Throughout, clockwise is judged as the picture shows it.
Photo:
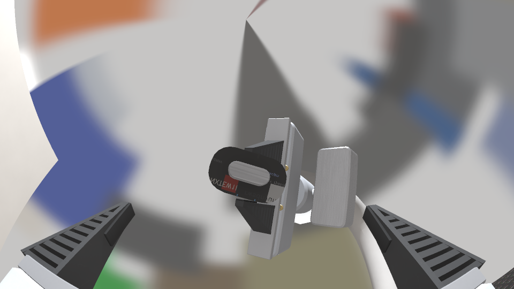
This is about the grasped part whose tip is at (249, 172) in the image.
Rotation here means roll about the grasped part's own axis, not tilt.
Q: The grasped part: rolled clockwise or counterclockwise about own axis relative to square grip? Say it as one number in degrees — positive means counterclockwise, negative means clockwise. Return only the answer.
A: -7
